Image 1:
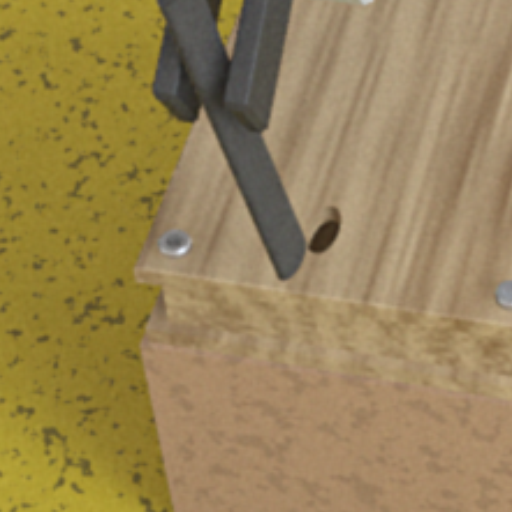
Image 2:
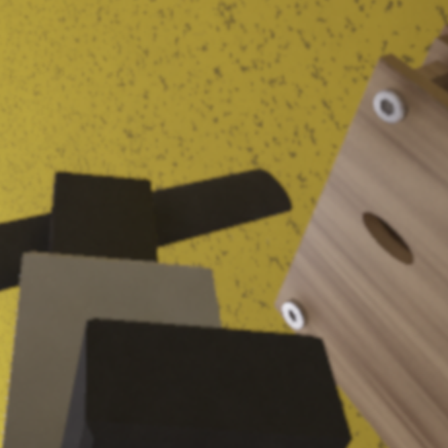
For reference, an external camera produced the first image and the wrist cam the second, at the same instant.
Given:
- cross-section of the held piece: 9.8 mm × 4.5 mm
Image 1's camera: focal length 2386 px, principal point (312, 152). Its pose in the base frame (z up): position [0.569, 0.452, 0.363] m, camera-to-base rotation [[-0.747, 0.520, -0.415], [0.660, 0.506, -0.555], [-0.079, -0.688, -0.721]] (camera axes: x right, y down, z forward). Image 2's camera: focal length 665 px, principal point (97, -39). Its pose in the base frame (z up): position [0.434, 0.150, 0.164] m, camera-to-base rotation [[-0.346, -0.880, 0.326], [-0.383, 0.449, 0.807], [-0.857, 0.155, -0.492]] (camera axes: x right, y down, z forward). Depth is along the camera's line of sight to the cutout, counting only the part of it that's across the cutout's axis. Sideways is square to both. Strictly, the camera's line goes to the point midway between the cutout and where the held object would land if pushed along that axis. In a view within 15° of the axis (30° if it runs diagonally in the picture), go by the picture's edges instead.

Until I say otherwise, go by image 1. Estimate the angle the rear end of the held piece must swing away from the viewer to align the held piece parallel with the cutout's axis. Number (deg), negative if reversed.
-3

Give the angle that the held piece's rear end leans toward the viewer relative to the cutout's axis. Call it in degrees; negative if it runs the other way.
-3

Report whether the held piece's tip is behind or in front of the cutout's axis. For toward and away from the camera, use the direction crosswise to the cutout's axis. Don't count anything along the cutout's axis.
in front

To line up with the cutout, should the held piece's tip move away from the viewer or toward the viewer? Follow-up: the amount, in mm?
15.1 mm away

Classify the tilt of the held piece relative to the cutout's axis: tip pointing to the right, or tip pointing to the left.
right

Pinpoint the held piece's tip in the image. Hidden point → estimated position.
(291, 257)

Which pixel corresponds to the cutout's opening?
(323, 229)

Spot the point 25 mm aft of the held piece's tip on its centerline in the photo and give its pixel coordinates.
(243, 146)

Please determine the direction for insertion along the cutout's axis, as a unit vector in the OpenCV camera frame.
[0.08, 0.69, 0.72]

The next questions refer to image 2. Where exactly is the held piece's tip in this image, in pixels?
(273, 189)

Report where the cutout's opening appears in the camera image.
(387, 237)

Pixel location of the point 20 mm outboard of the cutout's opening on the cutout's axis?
(304, 283)

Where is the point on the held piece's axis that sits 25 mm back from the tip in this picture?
(166, 215)

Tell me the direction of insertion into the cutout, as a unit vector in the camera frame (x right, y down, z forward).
[0.86, -0.15, 0.49]

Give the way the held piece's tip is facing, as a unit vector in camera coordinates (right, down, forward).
[0.82, 0.03, 0.57]

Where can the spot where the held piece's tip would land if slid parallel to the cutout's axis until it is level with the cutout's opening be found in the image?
(317, 169)

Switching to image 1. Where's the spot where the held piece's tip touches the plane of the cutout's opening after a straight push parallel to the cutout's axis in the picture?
(297, 304)

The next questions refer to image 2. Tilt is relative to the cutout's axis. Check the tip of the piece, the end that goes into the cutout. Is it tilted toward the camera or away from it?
Away from it

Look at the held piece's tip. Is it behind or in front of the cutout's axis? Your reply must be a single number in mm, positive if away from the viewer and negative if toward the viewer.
6.8

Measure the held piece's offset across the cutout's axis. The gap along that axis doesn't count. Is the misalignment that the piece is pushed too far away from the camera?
Yes
